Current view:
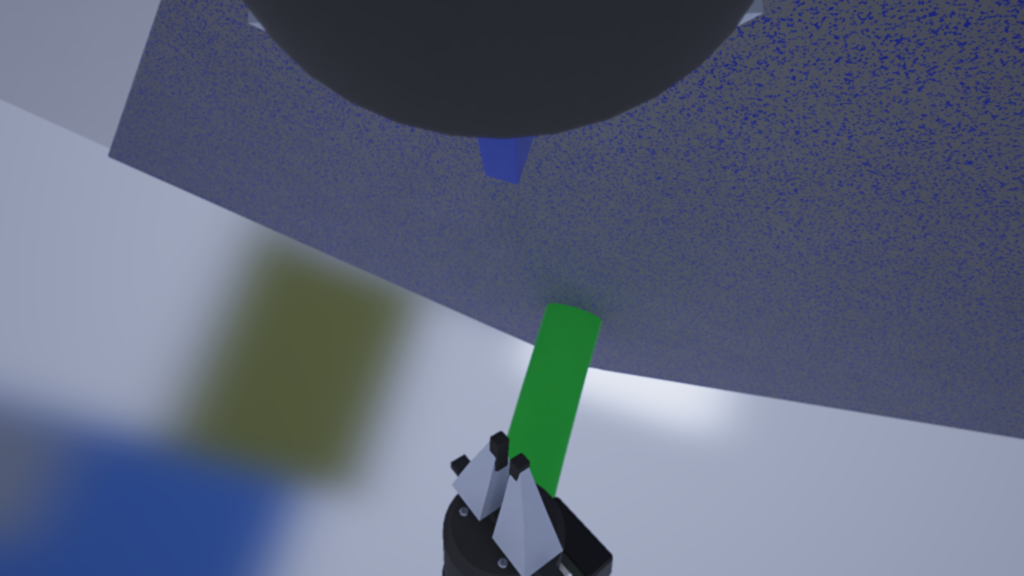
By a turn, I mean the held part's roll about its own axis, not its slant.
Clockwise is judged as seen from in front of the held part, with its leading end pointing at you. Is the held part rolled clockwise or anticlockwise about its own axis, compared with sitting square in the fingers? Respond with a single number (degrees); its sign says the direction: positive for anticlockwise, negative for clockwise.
18

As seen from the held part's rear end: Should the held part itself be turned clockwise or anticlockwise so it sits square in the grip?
anticlockwise

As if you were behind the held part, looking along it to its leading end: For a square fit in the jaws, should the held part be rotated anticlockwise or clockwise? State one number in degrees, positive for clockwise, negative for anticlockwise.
-18

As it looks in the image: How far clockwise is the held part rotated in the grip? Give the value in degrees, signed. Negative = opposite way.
18
